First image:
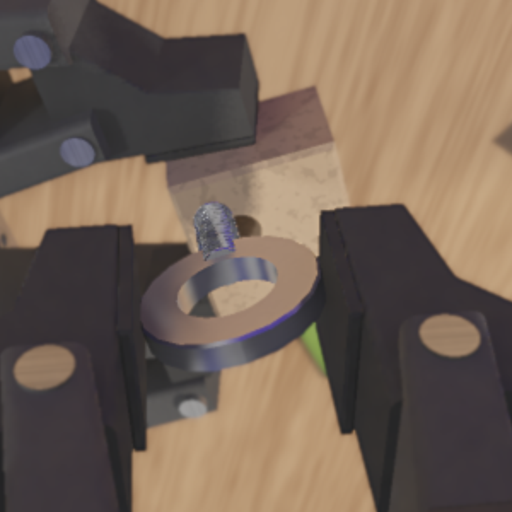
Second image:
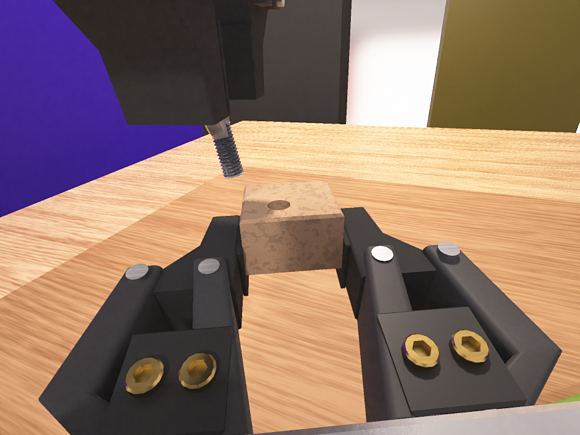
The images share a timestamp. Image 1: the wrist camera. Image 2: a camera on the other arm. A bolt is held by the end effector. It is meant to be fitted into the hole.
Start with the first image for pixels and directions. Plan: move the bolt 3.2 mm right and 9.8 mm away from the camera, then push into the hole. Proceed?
Not yet. Swing the bolt's back end 2.9 deg left and 10.3 deg away from the camera, pivoting on its leading end. Then make that move, and slide it straight in.
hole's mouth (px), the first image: (240, 232)
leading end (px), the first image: (213, 219)
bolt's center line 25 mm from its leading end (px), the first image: (239, 333)
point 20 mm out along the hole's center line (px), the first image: (256, 335)
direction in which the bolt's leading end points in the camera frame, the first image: [-0.11, -0.44, 0.89]
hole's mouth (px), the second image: (278, 204)
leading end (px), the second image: (234, 174)
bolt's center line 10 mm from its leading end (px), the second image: (221, 132)
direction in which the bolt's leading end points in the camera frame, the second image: [0.21, 0.89, 0.41]
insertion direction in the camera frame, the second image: [0.03, 0.88, 0.48]
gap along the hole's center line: 9.4 mm
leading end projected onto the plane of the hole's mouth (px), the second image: (238, 210)
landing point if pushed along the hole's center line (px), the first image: (208, 176)
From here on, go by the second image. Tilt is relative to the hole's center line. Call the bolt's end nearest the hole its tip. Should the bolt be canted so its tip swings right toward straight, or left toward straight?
Left
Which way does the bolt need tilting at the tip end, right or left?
Left
